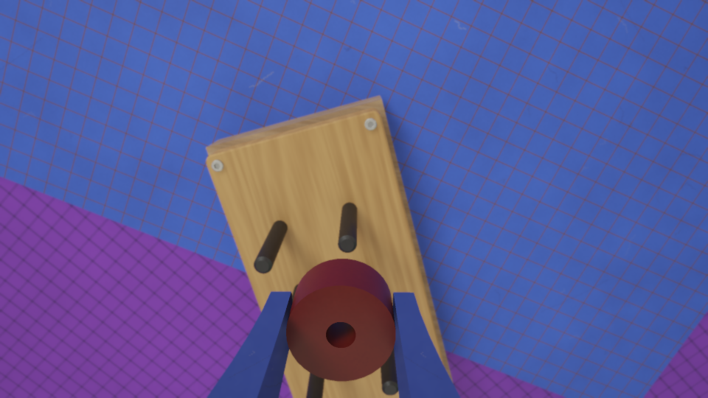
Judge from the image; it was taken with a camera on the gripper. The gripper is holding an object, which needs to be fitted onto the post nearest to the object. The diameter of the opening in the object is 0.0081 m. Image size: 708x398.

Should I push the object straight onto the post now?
Yes. It's lined up and straight, so guide it straight on.

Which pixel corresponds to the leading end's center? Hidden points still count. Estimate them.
x=343, y=302

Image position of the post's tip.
x=347, y=245

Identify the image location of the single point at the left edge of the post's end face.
x=340, y=244

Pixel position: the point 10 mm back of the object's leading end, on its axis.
x=341, y=320

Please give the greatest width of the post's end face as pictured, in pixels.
13

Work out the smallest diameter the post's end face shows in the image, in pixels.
12

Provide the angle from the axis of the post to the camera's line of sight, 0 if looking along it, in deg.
23

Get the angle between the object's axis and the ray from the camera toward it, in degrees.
29

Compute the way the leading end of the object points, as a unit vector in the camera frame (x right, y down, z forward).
[0.01, -0.29, 0.96]

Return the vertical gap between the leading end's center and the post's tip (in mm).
45

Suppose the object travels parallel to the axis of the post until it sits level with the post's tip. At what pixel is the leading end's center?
x=346, y=245
